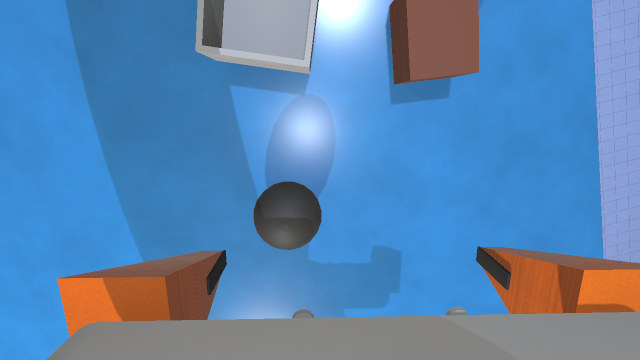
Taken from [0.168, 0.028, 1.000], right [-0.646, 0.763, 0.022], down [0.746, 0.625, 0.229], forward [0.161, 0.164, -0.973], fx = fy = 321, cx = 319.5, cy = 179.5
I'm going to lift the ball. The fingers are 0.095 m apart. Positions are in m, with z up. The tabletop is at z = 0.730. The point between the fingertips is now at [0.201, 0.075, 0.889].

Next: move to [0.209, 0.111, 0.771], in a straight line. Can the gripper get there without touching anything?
No.

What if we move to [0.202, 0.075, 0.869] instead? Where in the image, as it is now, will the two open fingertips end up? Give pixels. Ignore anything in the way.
[236, 238] and [452, 235]

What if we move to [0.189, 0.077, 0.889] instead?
[248, 237] and [501, 233]

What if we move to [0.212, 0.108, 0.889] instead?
[277, 324] and [512, 320]

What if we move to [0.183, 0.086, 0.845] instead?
[288, 203] and [474, 201]

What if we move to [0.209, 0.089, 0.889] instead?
[241, 292] and [484, 288]

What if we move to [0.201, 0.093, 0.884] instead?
[264, 276] and [499, 273]

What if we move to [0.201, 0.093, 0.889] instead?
[262, 283] and [506, 279]

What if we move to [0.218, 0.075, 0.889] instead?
[200, 287] and [445, 283]
